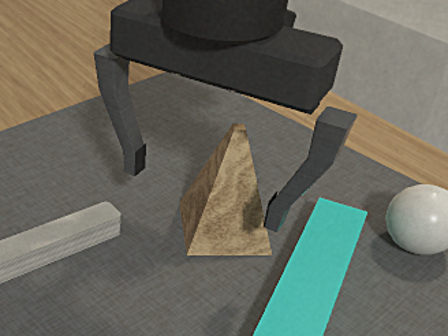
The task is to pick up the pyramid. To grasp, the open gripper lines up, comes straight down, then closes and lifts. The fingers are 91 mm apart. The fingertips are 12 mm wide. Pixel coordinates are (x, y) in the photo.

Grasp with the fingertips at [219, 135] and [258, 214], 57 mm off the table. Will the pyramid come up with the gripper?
Yes.
